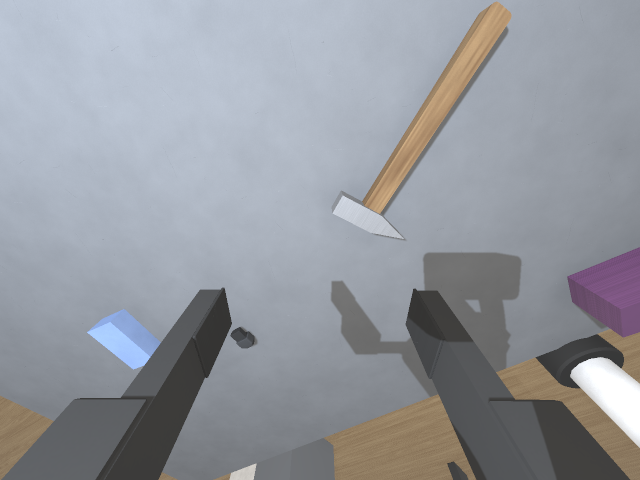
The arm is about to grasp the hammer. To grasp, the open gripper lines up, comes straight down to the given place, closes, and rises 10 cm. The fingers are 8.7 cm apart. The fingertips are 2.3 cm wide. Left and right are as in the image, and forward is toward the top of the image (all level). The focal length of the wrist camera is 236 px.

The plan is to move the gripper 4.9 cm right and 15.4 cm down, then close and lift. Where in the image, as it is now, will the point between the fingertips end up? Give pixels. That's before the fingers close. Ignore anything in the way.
(365, 207)

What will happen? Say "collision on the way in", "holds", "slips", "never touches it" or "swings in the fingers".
holds
